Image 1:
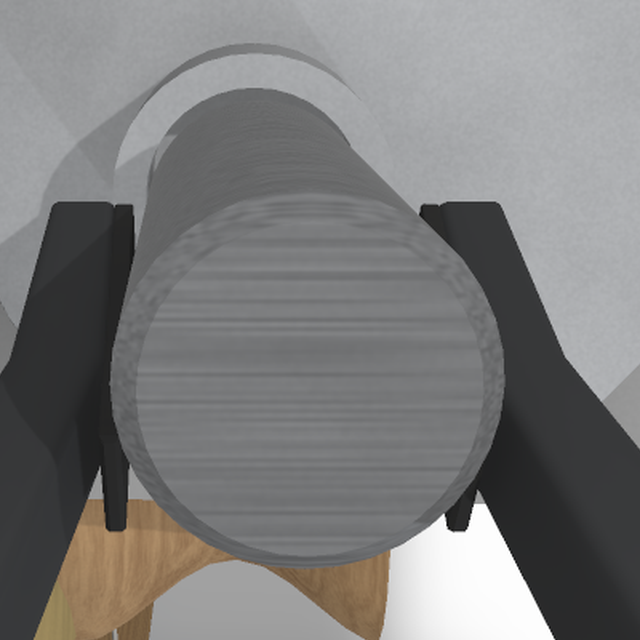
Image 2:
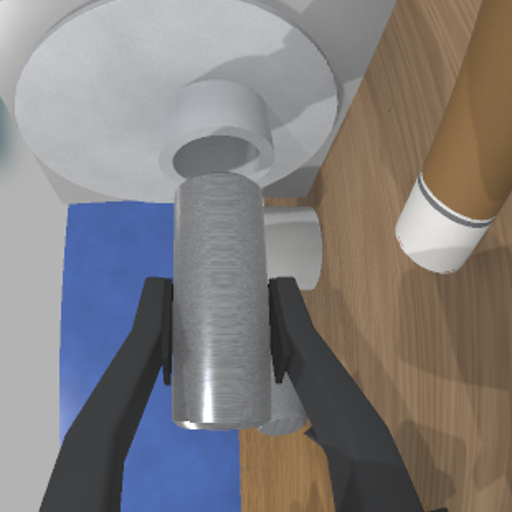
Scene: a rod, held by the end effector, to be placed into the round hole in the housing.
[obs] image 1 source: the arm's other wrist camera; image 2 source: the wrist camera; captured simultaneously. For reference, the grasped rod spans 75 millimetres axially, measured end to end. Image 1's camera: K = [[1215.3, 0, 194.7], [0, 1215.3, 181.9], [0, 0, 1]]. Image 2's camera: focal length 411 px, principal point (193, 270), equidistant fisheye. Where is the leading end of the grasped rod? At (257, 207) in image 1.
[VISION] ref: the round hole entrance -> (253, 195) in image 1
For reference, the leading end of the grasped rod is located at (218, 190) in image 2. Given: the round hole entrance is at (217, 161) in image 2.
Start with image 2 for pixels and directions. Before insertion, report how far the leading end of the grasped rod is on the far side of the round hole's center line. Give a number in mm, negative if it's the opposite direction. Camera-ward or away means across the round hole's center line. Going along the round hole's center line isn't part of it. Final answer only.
0.5

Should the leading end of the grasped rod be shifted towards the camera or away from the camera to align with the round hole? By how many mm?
0.5 mm towards

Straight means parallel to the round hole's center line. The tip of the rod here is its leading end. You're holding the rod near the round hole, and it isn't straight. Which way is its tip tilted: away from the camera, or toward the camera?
toward

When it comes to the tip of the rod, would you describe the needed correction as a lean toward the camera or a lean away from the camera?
Away

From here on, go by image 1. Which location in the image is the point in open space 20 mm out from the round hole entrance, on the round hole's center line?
(256, 226)

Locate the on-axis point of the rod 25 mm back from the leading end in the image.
(268, 246)

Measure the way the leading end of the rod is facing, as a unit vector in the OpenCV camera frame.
[0.00, -0.16, 0.99]

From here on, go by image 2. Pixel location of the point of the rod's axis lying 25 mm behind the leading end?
(219, 261)

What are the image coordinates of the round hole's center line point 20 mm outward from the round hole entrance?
(220, 213)

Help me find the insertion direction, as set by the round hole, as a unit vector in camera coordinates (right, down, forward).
[-0.03, -0.95, 0.32]

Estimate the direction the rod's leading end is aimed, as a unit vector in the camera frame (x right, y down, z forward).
[0.00, -0.96, 0.29]

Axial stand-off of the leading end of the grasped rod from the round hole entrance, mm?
11.2 mm

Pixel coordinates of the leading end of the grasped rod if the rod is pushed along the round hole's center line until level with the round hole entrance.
(216, 162)

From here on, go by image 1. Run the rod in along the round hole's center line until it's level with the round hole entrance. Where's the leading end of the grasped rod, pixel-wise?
(255, 191)

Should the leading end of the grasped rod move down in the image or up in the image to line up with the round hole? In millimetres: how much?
0.6 mm down
